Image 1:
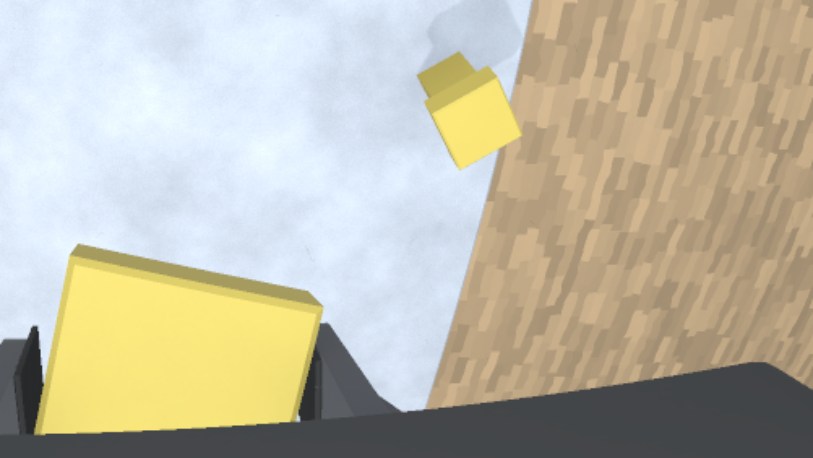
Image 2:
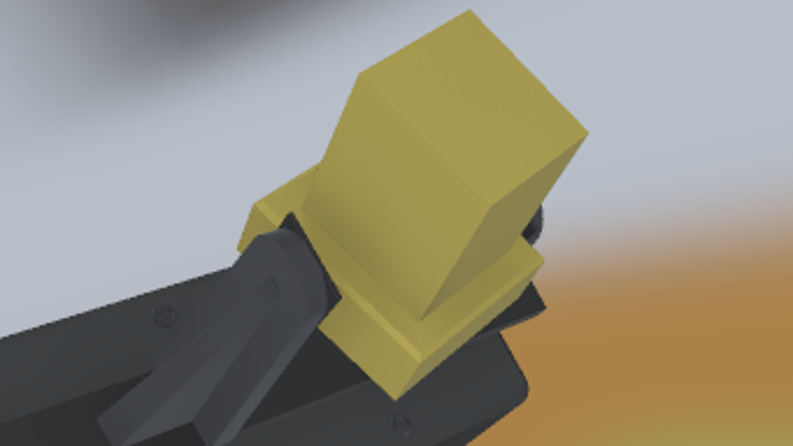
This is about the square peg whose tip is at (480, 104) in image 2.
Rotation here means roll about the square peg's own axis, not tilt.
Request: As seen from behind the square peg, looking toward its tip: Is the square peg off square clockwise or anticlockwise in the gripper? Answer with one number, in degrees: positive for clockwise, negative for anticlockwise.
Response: 15
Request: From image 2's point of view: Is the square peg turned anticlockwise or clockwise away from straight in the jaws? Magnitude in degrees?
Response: 15° anticlockwise
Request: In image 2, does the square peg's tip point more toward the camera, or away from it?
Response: toward
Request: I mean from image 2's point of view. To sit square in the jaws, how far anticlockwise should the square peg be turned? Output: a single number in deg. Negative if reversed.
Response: -15
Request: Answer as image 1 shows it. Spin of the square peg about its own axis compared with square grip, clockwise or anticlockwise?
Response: clockwise
